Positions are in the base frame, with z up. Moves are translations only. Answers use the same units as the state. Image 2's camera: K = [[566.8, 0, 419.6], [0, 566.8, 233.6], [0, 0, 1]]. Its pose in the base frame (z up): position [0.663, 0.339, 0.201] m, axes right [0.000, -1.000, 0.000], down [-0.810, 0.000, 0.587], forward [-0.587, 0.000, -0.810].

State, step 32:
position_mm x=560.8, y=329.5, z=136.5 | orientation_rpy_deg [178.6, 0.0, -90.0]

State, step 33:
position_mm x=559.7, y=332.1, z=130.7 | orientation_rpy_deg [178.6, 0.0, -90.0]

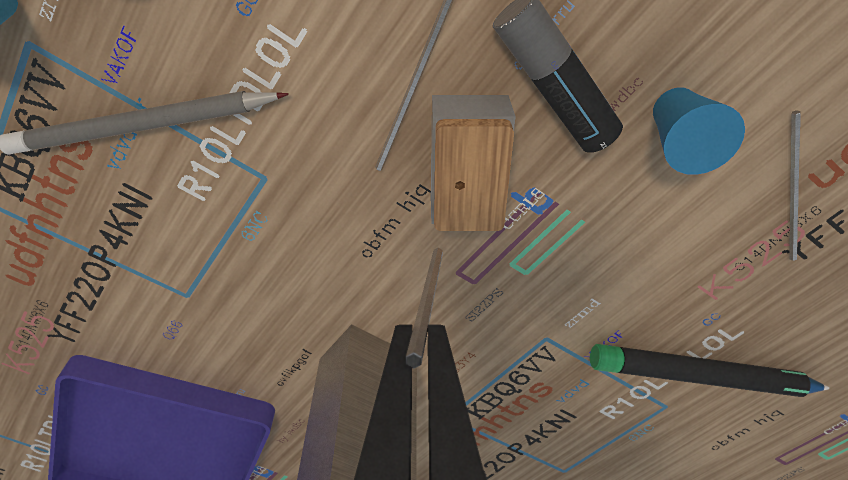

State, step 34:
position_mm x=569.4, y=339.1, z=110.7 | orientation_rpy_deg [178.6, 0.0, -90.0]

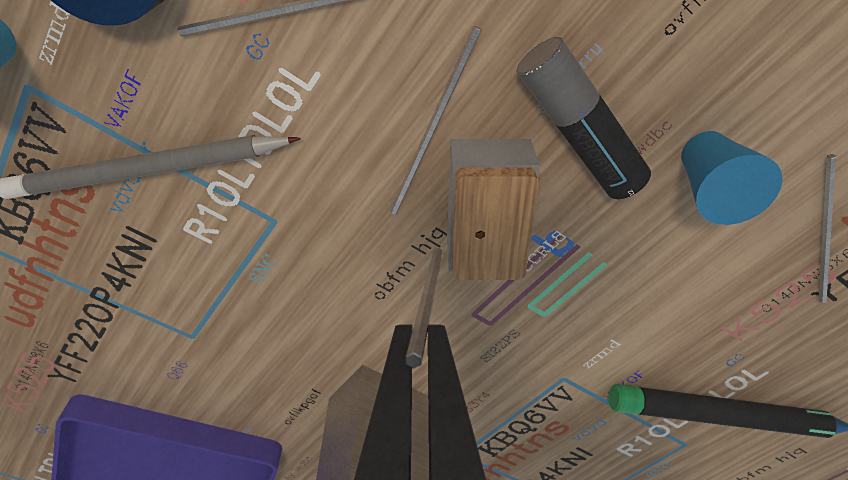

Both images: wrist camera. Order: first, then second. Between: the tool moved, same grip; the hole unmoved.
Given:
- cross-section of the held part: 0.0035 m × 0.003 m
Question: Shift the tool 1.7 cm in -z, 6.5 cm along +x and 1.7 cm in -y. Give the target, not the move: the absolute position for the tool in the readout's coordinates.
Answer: x=634.4, y=322.1, z=93.7
